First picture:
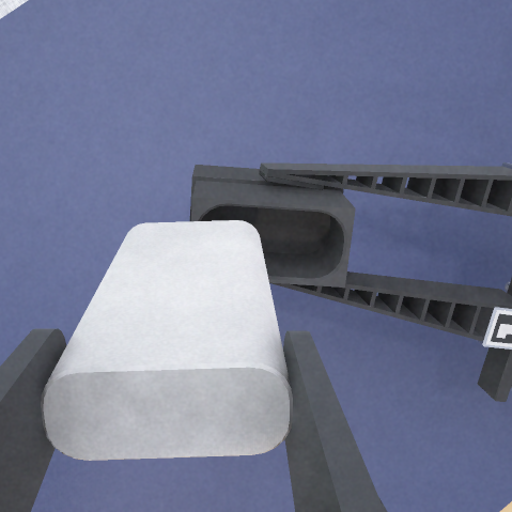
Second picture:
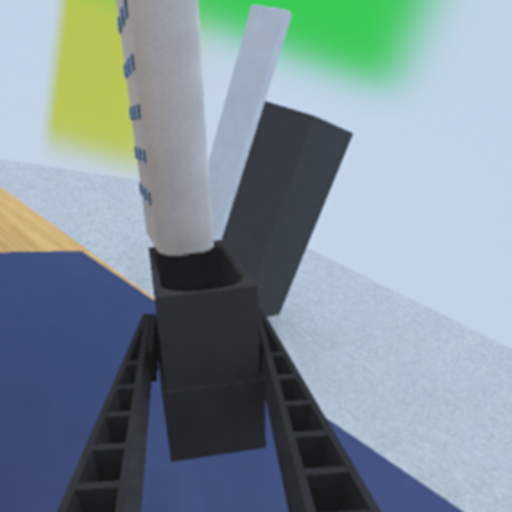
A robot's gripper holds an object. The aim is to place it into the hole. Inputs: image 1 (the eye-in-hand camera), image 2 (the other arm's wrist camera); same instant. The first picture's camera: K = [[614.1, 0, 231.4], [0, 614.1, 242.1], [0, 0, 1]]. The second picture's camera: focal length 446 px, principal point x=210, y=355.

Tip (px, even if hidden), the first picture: x=192, y=248
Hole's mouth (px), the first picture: x=270, y=243
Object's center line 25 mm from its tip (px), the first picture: x=188, y=274
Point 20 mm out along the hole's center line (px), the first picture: x=275, y=263
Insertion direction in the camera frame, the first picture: [-0.01, -0.29, 0.96]
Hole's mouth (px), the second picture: x=194, y=263
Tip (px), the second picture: x=177, y=239
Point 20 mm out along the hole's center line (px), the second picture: x=188, y=196
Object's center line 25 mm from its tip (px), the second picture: x=170, y=165
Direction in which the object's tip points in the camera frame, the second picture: [0.06, 0.88, 0.47]
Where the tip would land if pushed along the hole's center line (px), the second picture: x=178, y=245
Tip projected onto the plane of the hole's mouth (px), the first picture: x=193, y=247
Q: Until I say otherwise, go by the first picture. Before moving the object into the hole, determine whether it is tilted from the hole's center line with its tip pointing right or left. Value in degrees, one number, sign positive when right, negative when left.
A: 0
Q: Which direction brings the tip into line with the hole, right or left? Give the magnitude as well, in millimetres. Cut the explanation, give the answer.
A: 25.5 mm right
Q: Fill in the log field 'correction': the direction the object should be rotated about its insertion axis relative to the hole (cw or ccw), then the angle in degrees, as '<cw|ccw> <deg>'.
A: cw 6
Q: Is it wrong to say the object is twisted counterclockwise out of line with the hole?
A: No
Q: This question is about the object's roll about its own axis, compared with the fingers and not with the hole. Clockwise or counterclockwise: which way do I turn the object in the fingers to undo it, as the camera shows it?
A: clockwise
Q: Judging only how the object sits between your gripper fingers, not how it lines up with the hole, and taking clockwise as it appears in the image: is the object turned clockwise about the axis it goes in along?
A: No
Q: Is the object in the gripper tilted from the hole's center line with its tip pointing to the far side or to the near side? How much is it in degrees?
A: 0°
